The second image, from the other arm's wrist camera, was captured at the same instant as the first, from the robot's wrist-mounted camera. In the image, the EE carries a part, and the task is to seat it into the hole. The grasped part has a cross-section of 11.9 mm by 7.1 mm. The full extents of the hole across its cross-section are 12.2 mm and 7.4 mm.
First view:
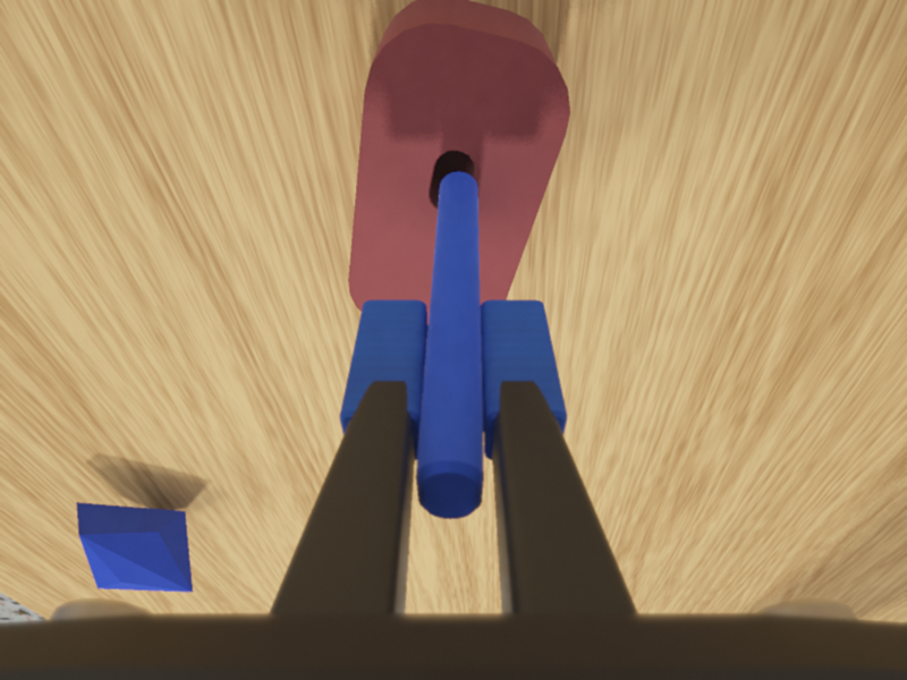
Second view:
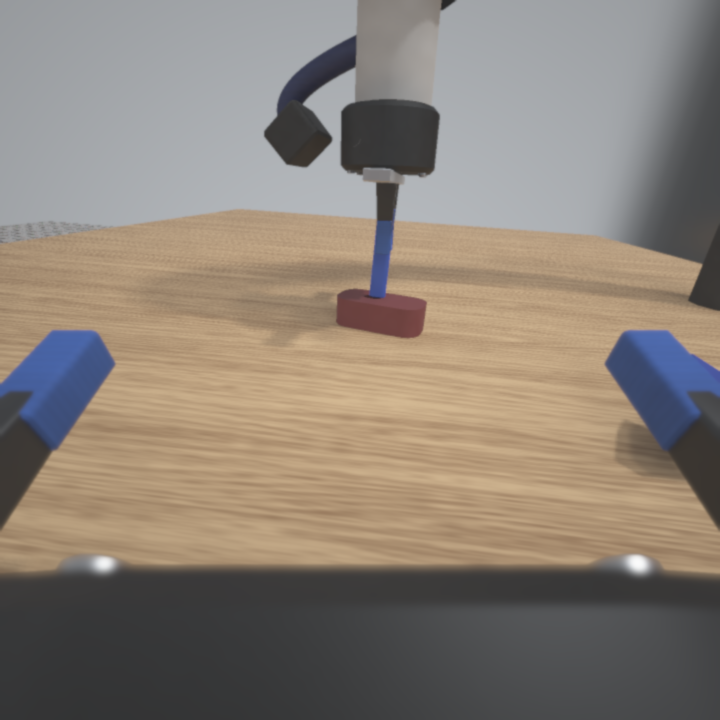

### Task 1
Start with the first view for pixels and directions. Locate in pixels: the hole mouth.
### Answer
(451, 182)
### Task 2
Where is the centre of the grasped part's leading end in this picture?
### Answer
(458, 198)
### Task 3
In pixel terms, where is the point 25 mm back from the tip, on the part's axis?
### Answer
(456, 282)
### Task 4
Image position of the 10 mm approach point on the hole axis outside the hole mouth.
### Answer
(451, 210)
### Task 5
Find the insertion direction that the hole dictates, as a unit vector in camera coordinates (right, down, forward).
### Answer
[0.01, -0.69, 0.72]
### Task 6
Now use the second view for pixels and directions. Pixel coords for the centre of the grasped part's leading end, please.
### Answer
(377, 296)
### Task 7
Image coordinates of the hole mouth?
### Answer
(372, 297)
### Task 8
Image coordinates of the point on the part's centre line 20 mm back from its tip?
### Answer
(380, 269)
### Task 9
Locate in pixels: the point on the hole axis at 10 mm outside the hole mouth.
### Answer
(373, 283)
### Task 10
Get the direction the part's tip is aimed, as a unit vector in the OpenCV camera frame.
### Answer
[-0.09, 0.89, 0.44]
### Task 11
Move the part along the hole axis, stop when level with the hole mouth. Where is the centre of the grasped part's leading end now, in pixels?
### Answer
(377, 297)
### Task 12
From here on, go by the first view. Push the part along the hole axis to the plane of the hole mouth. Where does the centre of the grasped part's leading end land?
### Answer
(458, 198)
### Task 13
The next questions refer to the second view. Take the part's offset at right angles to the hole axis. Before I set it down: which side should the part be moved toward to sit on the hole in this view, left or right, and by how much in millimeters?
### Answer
Left, 3 millimeters
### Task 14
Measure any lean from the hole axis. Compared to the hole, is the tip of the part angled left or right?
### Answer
Left.
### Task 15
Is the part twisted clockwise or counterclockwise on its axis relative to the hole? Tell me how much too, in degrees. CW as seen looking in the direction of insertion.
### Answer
12° counterclockwise
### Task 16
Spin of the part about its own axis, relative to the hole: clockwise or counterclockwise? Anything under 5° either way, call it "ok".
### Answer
counterclockwise
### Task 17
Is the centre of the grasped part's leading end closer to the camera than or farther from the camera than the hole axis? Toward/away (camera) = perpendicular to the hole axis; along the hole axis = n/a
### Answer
farther
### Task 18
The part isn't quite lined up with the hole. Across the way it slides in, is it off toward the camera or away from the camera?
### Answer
away
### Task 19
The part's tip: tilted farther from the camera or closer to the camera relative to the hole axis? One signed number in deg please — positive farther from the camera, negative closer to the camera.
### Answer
1
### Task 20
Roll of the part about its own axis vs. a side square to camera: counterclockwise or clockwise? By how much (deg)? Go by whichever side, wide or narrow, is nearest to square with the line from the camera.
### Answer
Unclear from this view: probably between 15° clockwise and 15° counterclockwise. A closer look or another angle would help.
